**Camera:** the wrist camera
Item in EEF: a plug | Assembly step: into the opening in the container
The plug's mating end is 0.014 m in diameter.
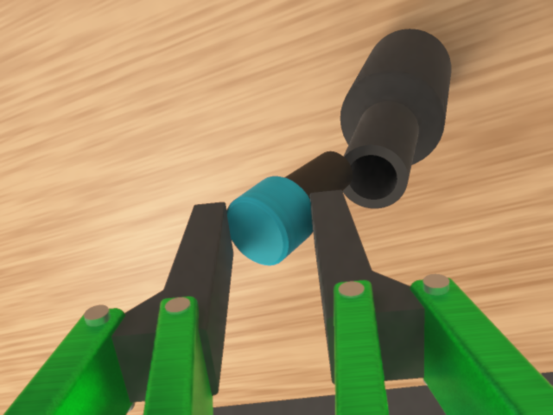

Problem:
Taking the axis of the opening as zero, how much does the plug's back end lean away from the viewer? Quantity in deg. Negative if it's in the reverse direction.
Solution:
8
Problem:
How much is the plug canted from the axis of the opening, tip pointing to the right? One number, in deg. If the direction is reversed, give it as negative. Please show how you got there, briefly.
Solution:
Tip at (334, 170)
30 mm back along its center line: (276, 215)
If it were straight, that would be at (311, 219)
The difference has a component of 34.3 px to the left
At about 3.88 px/mm, that's 34.3 / 3.88 = 8.8 mm
Its back end leans asin(8.8 / 30) = 17° that way, so its tip points to the right
=> 17
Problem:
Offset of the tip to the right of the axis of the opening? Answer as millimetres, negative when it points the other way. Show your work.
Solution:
Tip at (334, 170), opening at (372, 177)
Gap along the axis ≈ 5.2 mm
Pushed straight in, it lands at (337, 163)
Its miss has a component of 37.5 px to the left
Scale that way ≈ 3.34 px/mm
Offset = 37.5 / 3.34 = 11.2 mm
=> -11.2
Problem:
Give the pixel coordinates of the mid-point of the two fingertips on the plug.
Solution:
(270, 224)
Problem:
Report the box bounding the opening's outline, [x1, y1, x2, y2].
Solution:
[347, 154, 397, 199]
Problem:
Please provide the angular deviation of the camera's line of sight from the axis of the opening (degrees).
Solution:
26°
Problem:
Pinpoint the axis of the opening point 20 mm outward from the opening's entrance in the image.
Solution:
(361, 208)
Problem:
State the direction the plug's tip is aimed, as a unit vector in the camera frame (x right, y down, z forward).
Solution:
[0.57, -0.44, 0.69]
